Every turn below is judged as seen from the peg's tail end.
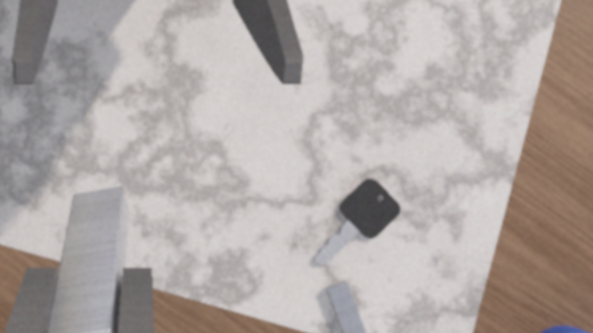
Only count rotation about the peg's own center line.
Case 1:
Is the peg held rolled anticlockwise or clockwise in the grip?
anticlockwise
